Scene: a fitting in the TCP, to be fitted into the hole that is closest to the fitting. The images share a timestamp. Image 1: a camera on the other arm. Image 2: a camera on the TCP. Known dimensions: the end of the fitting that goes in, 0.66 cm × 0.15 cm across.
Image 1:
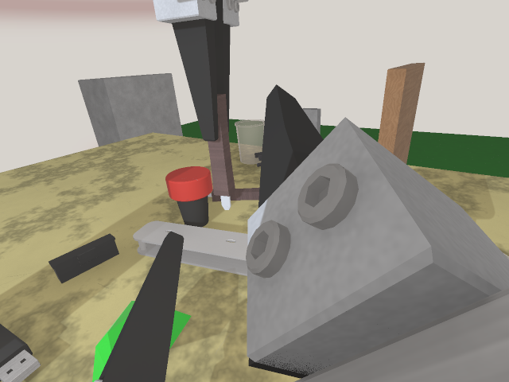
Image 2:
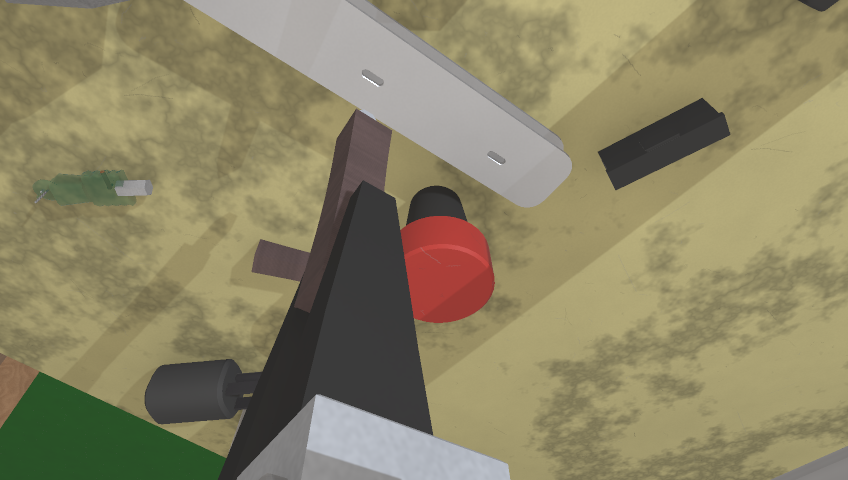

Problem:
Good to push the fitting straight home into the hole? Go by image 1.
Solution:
Yes. It's lined up and straight, so push it straight in.
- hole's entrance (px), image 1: (231, 241)
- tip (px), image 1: (226, 209)
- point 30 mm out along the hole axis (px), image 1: (226, 203)
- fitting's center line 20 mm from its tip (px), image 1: (223, 181)
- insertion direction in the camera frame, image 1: [0.06, 0.90, 0.42]
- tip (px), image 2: (367, 113)
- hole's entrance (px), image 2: (372, 78)
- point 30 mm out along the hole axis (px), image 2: (365, 120)
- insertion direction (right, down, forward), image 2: [-0.02, -0.63, 0.78]
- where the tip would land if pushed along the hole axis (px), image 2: (373, 78)
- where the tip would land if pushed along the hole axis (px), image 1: (230, 241)

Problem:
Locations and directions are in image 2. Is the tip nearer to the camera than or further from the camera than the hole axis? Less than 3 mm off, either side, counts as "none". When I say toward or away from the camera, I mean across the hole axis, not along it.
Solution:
none
